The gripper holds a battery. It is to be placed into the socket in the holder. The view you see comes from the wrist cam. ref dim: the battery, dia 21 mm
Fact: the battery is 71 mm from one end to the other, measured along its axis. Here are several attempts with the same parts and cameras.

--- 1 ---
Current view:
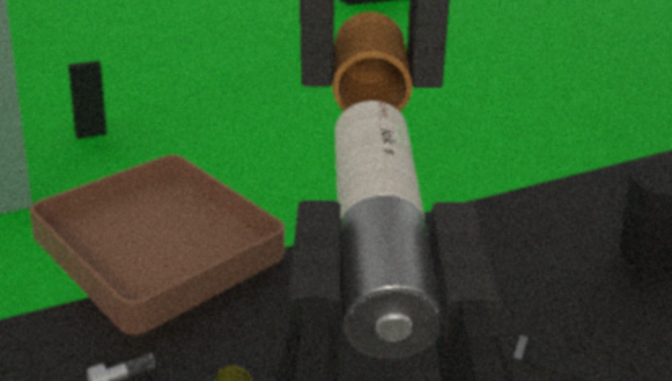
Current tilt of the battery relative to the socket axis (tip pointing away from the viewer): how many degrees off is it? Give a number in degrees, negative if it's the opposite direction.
-4

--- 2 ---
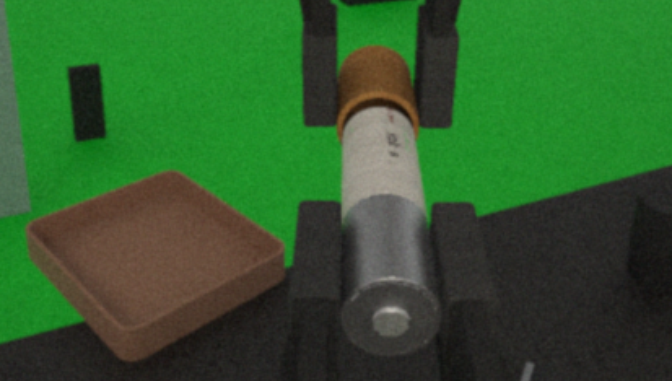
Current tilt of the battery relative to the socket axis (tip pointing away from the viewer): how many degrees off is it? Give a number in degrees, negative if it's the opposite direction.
0

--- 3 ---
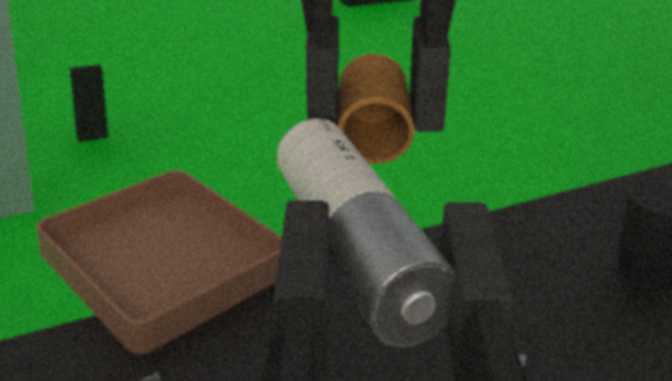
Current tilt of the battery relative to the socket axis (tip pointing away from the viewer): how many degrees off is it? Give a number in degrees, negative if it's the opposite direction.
+4

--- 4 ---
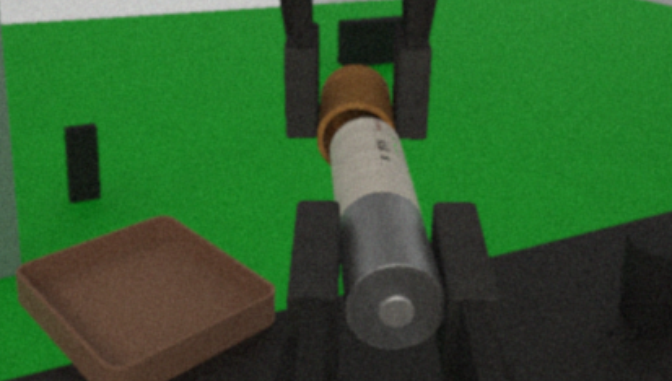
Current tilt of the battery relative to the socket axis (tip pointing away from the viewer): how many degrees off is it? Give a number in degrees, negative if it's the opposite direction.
0

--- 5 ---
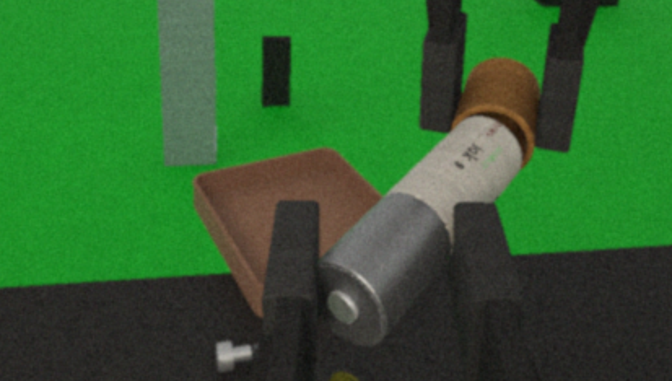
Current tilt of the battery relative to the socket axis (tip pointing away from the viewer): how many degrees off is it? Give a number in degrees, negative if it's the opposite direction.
-3
